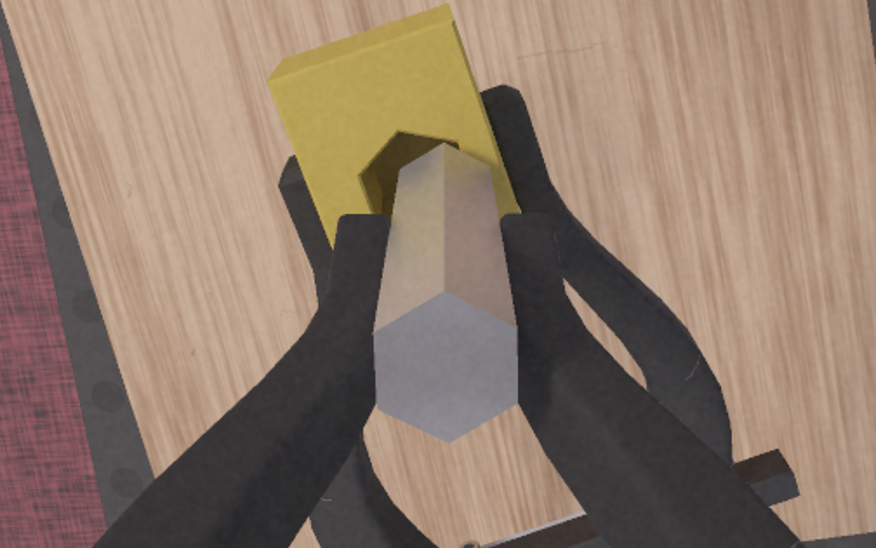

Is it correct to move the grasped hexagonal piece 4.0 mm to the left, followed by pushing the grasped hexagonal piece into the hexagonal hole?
Not yet. Twist the grasped hexagonal piece 17° anticlockwise, as seen from its rear end. Then make that move, and slide it straight in.
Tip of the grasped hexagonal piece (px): [445, 192]
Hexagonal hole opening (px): [418, 186]
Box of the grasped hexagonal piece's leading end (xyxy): [399, 145, 491, 239]
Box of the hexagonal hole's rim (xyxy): [362, 133, 474, 238]
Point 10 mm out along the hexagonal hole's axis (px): [419, 205]
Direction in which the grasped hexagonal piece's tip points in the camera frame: [-0.06, -0.23, 0.97]
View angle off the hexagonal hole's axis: 16°
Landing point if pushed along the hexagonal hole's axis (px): [445, 186]
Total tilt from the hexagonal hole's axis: 2°
